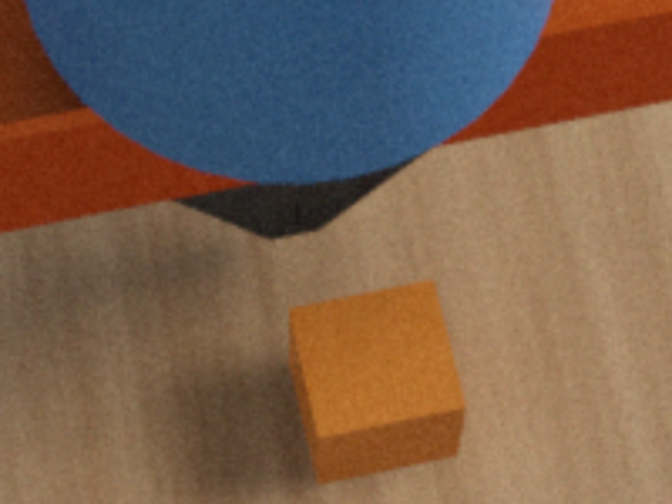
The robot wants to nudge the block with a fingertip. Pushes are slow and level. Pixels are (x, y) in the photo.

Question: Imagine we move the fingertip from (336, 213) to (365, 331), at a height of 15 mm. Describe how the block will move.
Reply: It slides along with almost no turn.
